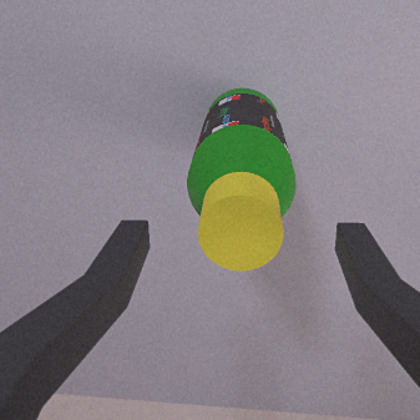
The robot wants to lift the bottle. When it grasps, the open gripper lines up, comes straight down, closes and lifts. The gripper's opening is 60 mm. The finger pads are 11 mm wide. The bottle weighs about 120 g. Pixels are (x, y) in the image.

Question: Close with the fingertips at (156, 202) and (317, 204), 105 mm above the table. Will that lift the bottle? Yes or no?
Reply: Yes
